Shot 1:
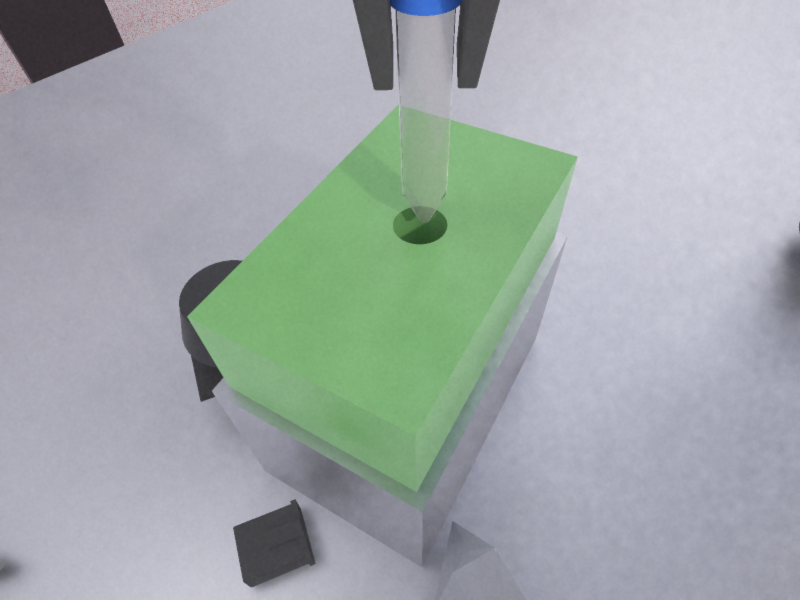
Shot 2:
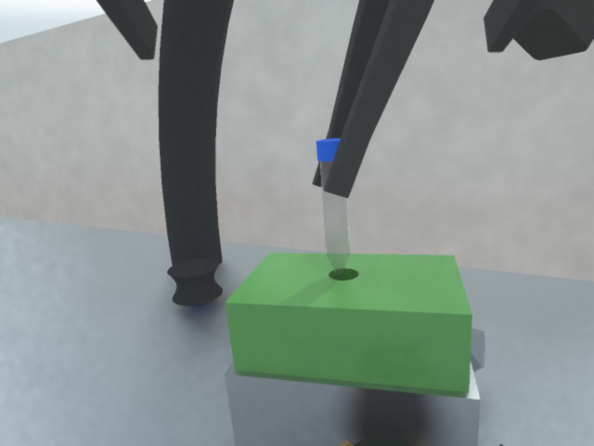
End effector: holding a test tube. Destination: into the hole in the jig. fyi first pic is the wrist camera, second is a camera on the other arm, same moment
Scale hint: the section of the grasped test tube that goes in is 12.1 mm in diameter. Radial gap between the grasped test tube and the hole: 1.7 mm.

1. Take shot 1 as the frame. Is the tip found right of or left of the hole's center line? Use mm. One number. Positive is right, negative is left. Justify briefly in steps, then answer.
Tip at (424, 219), hole at (420, 224)
Gap along the axis ≈ 0.2 mm
Pushed straight in, it lands at (424, 219)
Its miss has a component of 4.3 px right
Scale that way ≈ 3.52 px/mm
Offset = 4.3 / 3.52 = 1.2 mm
Final answer: 1.2

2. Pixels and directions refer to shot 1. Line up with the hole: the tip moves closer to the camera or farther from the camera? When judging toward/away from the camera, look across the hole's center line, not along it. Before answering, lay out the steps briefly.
Shot 1: tip at (424, 219), hole at (420, 224)
Shot 2: tip at (339, 273), hole at (343, 274)
Let g be the gap along the axis, d the offset away from shot 1's camera, and s the offset to the right in shot 1
s ≈ 1.2 mm
In shot 1 it looks 1.5 mm out along the axis: 0.72 g + 0.69 d = 1.5
In shot 2 it looks 0.3 mm out along the axis: 0.92 g - 0.13 d + 0.38 s = 0.3
Solving: g = 0.1 mm, d = 2.0 mm
Final answer: Closer
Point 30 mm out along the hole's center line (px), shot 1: (419, 132)
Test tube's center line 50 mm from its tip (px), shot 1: (425, 43)
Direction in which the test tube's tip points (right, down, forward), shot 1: [0.04, 0.61, 0.79]
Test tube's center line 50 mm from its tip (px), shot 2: (333, 177)
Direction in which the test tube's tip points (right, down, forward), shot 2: [0.08, 0.96, 0.28]
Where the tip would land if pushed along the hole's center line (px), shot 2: (339, 273)

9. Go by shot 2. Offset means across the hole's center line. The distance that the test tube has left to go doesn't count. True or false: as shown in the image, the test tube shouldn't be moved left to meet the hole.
True

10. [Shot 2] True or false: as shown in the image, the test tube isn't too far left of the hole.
False
